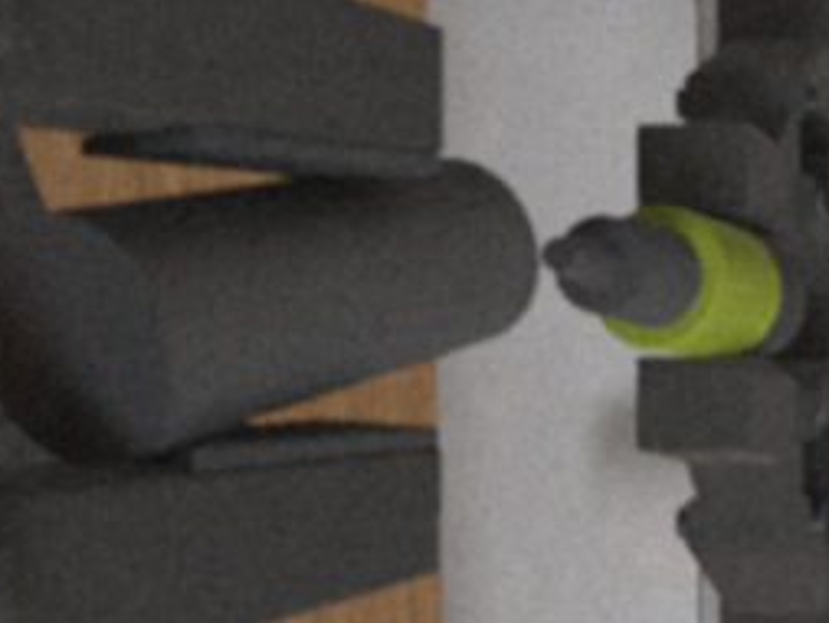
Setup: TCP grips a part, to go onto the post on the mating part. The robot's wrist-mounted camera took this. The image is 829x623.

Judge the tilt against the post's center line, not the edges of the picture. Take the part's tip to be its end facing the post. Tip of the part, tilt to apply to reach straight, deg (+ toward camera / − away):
-2.6°
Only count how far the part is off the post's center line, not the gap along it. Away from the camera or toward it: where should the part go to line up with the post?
Toward it
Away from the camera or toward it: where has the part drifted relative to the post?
Away from it
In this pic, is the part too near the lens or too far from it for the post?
Too far
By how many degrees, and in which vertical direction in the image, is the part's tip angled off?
16.9° up
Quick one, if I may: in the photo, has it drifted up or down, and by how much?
Down, 1.6 mm
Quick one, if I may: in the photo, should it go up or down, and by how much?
Up, 1.6 mm
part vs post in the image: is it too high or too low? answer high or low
low
